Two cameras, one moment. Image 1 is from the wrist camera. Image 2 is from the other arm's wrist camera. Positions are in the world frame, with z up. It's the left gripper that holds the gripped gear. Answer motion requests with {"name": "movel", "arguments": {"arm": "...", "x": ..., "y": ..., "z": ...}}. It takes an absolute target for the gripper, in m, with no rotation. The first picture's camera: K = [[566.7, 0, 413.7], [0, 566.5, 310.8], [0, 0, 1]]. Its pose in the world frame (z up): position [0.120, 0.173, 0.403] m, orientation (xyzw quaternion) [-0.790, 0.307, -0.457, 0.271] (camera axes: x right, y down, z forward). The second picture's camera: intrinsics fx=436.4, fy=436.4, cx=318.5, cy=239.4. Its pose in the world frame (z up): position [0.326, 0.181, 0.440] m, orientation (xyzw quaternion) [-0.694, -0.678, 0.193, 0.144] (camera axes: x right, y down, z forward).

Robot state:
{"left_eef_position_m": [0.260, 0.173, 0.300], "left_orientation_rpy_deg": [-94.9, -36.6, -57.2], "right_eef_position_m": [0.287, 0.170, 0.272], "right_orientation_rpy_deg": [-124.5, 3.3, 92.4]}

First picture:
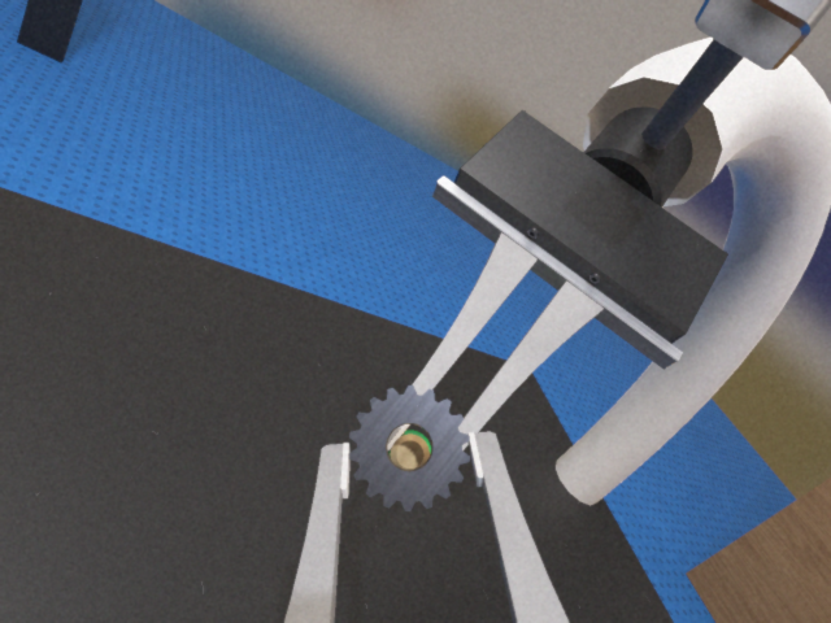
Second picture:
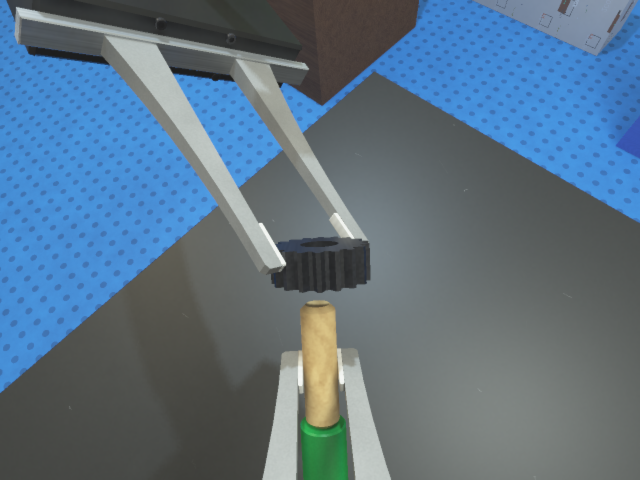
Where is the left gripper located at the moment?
[0.260, 0.173, 0.300]
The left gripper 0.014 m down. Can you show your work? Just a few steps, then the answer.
Now at [0.260, 0.173, 0.300]
Move by [0.000, 0.000, -0.014]
x: 0.260 + 0.000 = 0.260
y: 0.173 + 0.000 = 0.173
z: 0.300 - 0.014 = 0.286
=> {"name": "movel", "arguments": {"arm": "left", "x": 0.260, "y": 0.173, "z": 0.286}}
